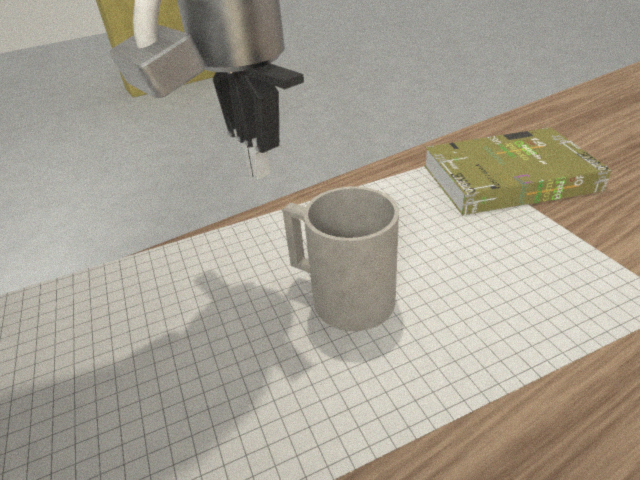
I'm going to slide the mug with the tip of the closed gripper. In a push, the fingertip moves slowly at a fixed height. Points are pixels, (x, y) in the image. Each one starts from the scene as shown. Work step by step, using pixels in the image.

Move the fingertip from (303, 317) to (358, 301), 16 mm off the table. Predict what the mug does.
Center of mass: (346, 262)
Looking along the push, its line passes 22 mm right of the center of mass.
Pushing on the right turns it counterclockwise.
Answer: It slides, and turns counterclockwise by about 25° (seen from above).

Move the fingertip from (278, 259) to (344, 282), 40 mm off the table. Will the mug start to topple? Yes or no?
Center of mass: (346, 262)
The push is 40 mm up, and the edge of the base is 44 mm past the center of mass.
Tipping takes table friction over about 1.1, and most tables have less.
Answer: No
